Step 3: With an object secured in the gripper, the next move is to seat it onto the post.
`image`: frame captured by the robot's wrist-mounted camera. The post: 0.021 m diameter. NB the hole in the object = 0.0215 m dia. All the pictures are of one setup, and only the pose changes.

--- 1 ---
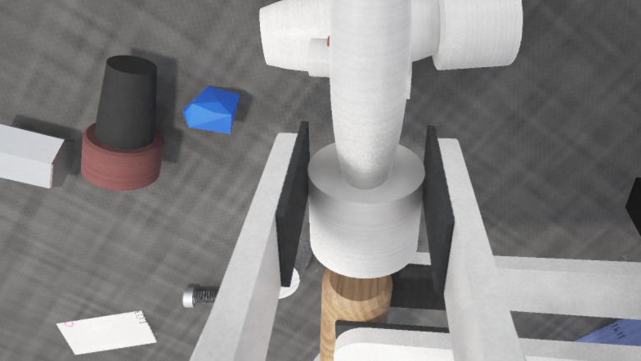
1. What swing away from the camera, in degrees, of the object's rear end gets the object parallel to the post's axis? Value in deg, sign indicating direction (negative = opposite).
-3.1
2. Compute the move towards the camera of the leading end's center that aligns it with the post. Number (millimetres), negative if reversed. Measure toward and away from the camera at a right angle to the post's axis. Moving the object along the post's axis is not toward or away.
+3
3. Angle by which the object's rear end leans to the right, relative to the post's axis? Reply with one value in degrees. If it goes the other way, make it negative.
-2.7
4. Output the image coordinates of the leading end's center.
(363, 239)
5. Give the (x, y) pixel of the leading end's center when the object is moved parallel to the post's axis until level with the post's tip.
(360, 270)
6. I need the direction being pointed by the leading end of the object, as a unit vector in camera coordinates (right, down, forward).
[-0.02, 0.86, 0.51]

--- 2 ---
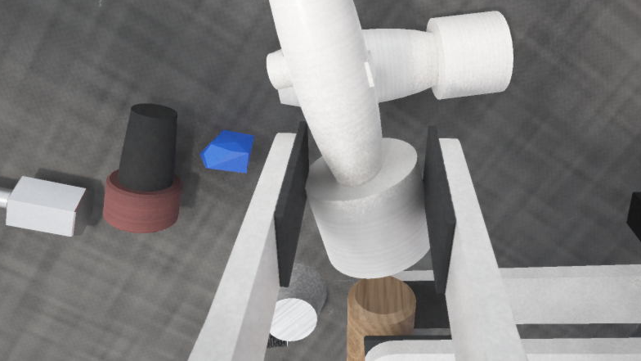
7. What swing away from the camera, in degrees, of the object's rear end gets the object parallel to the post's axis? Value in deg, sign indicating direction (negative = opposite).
+1.8
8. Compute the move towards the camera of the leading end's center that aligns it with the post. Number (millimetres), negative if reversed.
-3
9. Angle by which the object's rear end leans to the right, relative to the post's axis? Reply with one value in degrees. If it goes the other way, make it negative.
-15.2
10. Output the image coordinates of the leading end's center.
(380, 240)
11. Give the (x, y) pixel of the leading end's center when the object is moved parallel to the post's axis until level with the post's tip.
(377, 300)
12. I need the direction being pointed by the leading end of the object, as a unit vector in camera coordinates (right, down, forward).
[0.25, 0.87, 0.43]

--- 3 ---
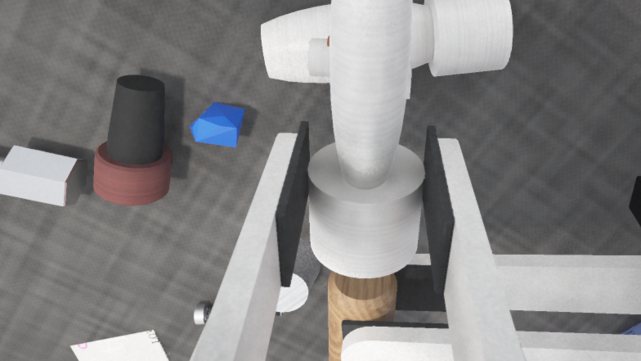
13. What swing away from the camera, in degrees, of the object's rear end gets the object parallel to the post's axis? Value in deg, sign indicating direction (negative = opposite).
0.0
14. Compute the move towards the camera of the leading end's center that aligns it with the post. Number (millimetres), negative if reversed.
0
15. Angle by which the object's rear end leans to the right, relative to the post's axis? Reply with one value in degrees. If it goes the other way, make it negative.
0.0
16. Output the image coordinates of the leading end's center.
(363, 239)
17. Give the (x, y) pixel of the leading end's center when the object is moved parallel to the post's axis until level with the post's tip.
(362, 277)
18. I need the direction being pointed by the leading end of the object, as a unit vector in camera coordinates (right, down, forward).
[-0.02, 0.86, 0.51]

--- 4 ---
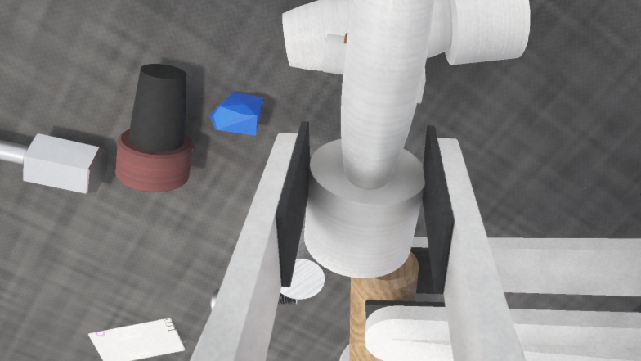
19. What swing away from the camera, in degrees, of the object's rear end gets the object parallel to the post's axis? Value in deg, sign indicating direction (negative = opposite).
0.0
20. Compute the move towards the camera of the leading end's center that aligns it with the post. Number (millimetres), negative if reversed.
-6
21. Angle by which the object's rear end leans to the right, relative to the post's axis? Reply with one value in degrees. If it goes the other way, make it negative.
+5.5
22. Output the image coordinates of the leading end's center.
(357, 238)
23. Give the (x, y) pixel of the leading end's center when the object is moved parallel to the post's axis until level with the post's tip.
(356, 271)
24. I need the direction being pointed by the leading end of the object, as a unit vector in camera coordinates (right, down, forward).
[-0.11, 0.85, 0.51]

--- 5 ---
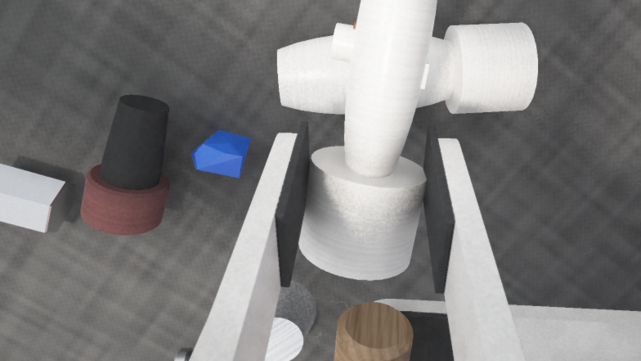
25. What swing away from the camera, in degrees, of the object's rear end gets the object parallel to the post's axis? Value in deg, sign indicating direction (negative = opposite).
-8.8
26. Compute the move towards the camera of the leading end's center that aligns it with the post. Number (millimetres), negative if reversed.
+7
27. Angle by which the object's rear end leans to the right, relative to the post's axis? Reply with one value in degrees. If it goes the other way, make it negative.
+4.0
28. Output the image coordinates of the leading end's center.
(354, 249)
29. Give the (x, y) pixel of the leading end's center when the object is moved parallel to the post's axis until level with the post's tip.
(349, 301)
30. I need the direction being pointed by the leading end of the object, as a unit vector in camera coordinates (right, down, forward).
[-0.16, 0.95, 0.27]

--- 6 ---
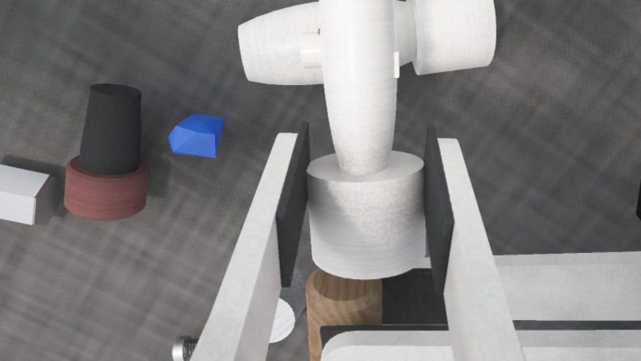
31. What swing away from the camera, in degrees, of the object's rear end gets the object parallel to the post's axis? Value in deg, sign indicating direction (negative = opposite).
-10.4
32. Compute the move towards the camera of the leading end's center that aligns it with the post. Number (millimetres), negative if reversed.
+2
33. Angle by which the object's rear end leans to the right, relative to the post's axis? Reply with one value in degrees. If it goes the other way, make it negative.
-2.2
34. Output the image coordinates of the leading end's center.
(368, 251)
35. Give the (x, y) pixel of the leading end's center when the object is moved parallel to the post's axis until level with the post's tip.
(368, 275)
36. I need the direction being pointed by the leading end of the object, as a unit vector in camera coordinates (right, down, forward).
[0.05, 0.97, 0.22]

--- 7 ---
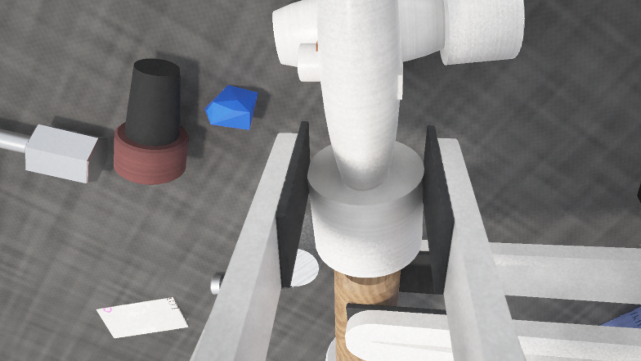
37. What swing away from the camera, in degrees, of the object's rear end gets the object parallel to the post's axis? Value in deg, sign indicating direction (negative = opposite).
-2.3
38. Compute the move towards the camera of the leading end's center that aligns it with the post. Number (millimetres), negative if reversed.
-5
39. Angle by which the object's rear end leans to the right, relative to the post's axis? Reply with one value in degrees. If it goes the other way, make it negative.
-3.5
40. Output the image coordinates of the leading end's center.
(368, 237)
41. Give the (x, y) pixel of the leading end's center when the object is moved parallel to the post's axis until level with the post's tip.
(366, 275)
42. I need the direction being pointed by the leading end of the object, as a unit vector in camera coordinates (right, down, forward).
[0.05, 0.85, 0.53]

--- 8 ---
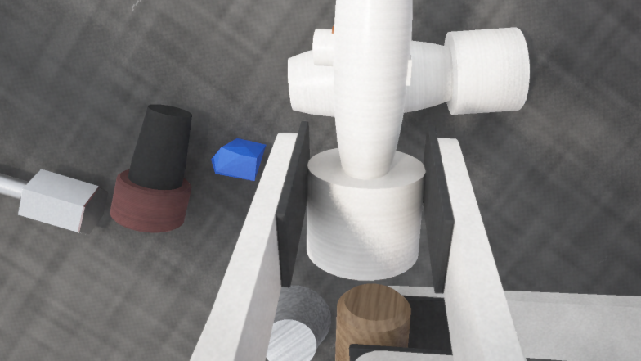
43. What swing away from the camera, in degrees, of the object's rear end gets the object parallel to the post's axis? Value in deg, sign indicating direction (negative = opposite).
0.0
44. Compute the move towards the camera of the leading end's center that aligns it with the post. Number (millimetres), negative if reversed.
0
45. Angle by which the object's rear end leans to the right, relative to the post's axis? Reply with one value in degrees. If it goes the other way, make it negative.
0.0
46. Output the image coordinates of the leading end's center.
(362, 249)
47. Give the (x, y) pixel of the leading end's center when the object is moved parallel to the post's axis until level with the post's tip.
(359, 299)
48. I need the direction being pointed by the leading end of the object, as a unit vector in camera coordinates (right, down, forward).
[-0.04, 0.95, 0.31]
